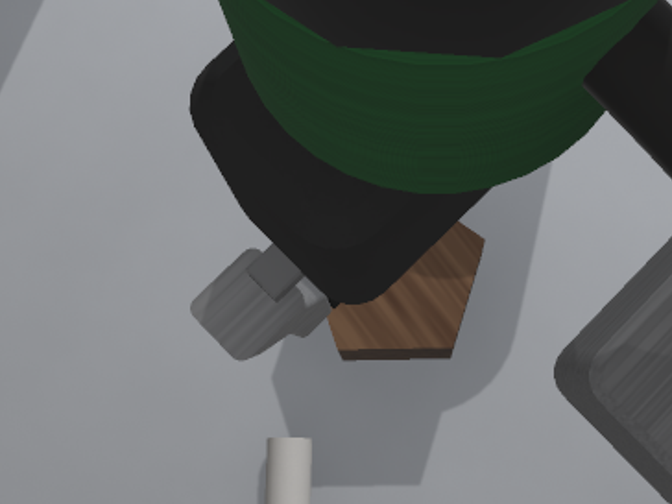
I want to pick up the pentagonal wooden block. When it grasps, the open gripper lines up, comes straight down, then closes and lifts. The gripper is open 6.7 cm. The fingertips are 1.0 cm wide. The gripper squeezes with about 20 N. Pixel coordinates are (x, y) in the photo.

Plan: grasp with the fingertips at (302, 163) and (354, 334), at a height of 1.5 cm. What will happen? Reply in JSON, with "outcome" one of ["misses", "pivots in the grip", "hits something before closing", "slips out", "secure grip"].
{"outcome": "hits something before closing"}
